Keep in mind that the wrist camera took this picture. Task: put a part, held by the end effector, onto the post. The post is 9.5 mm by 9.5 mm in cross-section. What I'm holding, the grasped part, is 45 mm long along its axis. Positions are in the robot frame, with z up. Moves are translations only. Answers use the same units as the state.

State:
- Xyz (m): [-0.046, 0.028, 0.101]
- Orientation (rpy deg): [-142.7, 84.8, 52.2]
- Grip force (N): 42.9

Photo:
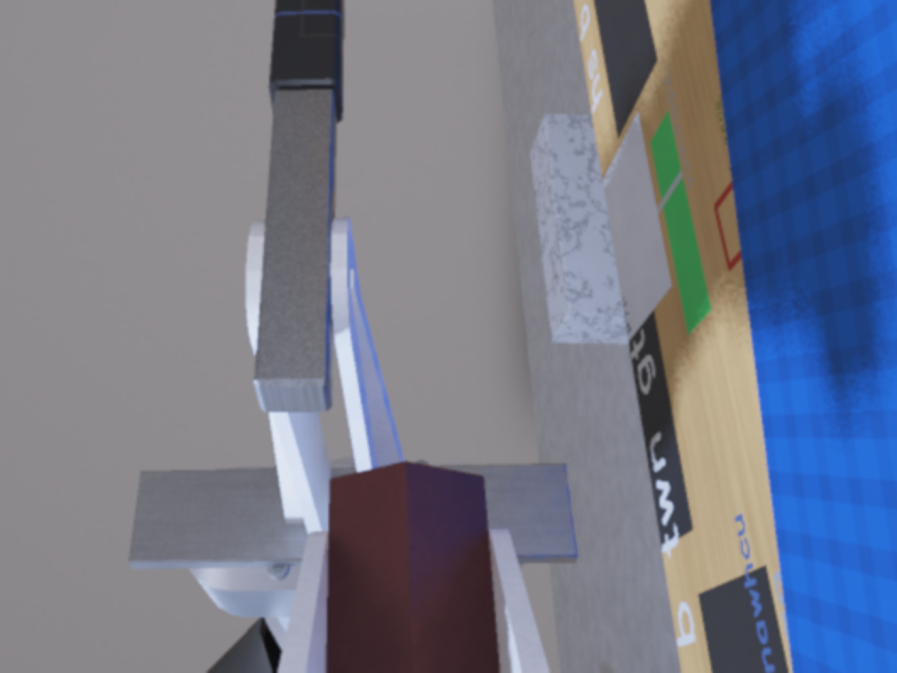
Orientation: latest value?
[-142.7, 84.8, 52.2]
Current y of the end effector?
0.028 m
